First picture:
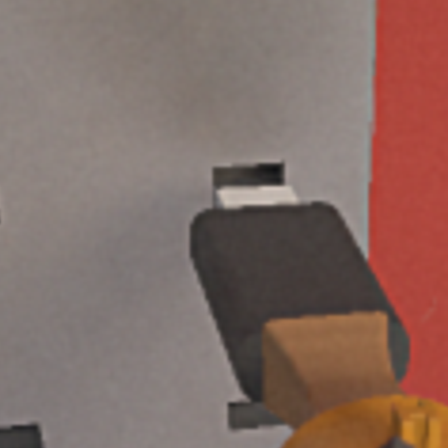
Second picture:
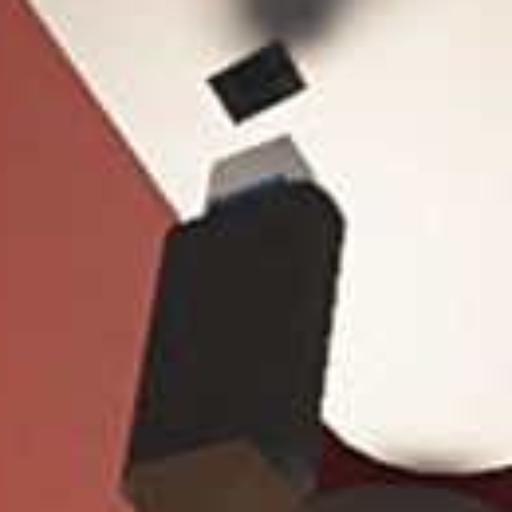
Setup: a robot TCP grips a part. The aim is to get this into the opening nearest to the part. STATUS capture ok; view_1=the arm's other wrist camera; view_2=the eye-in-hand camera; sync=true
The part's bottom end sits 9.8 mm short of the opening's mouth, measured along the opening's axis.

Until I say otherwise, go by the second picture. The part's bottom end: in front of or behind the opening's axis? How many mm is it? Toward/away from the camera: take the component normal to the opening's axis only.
1.7 mm behind

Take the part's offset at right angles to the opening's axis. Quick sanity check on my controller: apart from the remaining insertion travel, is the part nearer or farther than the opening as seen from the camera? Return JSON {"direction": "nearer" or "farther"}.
{"direction": "farther"}

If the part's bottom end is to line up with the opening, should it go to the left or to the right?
Left

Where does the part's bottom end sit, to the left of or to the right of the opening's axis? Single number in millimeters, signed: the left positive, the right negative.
-3.2

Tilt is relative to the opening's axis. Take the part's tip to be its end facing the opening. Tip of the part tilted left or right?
Left

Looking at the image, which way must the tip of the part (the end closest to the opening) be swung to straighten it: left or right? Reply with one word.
right

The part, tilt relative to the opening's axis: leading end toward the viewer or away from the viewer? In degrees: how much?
10 degrees toward

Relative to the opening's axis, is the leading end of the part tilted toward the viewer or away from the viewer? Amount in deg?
10 degrees toward
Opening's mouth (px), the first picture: (249, 184)
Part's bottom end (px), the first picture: (253, 208)
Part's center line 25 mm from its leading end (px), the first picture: (297, 302)
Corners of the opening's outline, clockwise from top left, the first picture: (212, 167), (284, 162), (285, 200), (214, 206)
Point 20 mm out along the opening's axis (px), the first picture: (273, 280)
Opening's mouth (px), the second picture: (256, 84)
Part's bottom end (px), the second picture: (264, 165)
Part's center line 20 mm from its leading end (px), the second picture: (240, 325)
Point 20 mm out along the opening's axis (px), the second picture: (219, 203)
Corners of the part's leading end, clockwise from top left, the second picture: (214, 160), (288, 131), (315, 171), (242, 198)
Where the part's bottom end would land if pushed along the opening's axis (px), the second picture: (281, 108)
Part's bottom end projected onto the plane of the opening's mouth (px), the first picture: (241, 162)
